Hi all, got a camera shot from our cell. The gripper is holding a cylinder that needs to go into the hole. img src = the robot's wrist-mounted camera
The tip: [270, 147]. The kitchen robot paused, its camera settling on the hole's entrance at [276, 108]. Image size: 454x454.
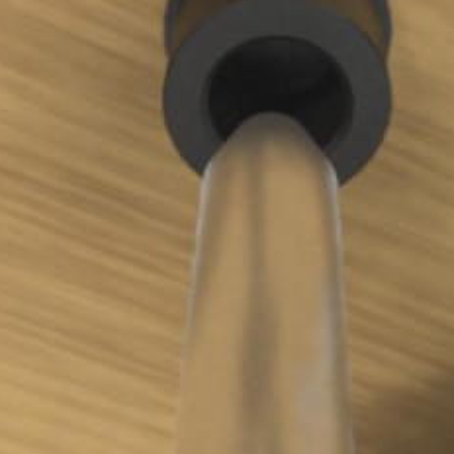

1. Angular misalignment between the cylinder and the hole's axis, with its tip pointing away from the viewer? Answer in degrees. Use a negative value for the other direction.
-2.8
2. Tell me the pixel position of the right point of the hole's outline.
[346, 108]
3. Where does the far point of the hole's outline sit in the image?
[276, 168]
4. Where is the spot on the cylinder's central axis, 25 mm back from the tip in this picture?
[268, 259]
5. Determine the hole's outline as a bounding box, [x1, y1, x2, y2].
[207, 42, 346, 168]
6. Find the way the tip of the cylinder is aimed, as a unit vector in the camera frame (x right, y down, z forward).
[0.02, -0.66, 0.75]
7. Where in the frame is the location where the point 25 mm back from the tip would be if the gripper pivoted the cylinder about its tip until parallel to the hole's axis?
[269, 251]
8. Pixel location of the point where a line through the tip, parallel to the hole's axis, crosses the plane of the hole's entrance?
[271, 108]
